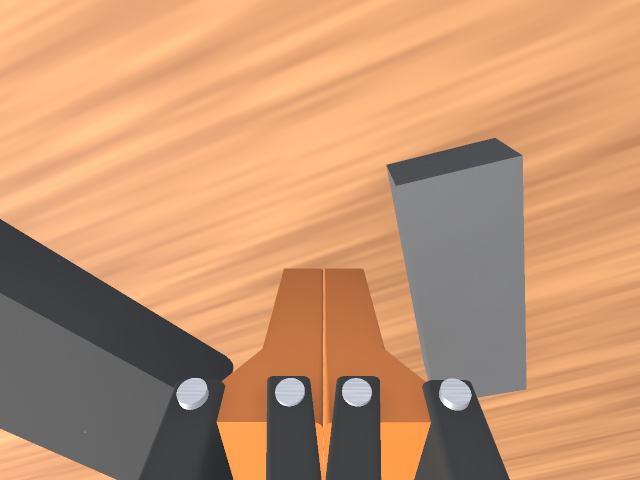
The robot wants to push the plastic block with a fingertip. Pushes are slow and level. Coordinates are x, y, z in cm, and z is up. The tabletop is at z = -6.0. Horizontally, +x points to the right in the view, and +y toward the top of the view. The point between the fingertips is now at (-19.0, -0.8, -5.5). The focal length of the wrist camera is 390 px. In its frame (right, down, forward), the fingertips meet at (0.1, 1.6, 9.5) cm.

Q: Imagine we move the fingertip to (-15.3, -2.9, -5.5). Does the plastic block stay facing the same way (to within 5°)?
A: No
